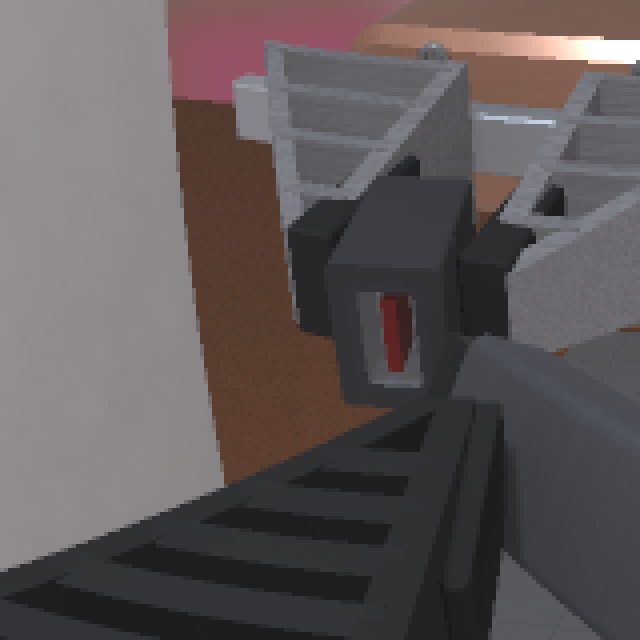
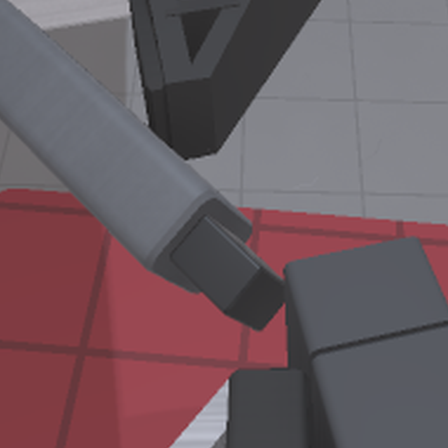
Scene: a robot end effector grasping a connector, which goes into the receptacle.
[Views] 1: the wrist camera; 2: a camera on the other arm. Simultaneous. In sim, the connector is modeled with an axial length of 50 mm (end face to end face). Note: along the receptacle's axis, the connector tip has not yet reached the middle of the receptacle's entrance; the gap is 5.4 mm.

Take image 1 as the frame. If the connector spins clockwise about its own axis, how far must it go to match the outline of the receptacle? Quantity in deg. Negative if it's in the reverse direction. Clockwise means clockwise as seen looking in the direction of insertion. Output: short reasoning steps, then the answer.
Across its tip, its midline runs from [435, 436] to [472, 337]
Matched to the receptacle, that would run from [459, 435] to [447, 336]
So it's rolled about 27° clockwise
Answer: -27
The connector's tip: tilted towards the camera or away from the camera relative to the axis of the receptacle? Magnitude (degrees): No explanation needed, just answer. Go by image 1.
away, 23°
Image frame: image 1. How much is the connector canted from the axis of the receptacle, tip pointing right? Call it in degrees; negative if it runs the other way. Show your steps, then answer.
Tip at [453, 387]
30 mm back along its center line: [611, 506]
If it were straight, that would be at [401, 588]
The difference has a component of 175.2 px right
At about 13.18 px/mm, that's 175.2 / 13.18 = 13.3 mm
Its rear end leans asin(13.3 / 30) = 26° that way, so its tip points left
Answer: -26
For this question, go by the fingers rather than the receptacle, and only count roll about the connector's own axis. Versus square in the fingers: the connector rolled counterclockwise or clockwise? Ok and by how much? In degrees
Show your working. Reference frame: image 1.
Across its tip, its midline runs from [435, 436] to [472, 337]
Square in the fingers, that would run from [456, 436] to [450, 335]
So it's rolled about 24° clockwise
Answer: clockwise, 24°
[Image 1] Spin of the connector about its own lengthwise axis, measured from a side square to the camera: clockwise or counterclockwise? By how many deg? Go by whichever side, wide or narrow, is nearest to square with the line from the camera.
counterclockwise, 23°
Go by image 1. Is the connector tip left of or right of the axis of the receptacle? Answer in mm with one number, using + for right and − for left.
7.5
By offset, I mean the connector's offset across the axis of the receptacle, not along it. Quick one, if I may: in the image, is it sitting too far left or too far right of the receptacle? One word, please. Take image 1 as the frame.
right
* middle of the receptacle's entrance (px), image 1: [389, 340]
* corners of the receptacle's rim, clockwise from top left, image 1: [356, 290], [412, 294], [422, 387], [368, 383]
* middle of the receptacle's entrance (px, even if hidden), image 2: [352, 319]
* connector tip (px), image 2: [261, 302]
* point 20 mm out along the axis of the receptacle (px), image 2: [299, 164]
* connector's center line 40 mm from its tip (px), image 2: [14, 62]
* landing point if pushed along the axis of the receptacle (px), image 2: [274, 350]
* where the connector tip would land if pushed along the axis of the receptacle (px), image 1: [460, 359]
